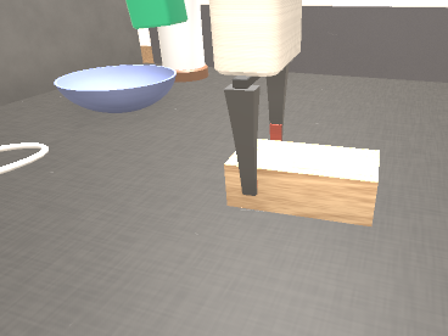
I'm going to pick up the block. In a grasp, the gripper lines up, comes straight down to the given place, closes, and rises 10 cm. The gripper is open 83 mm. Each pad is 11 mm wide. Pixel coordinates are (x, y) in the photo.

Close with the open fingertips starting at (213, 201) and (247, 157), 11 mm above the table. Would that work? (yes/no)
no
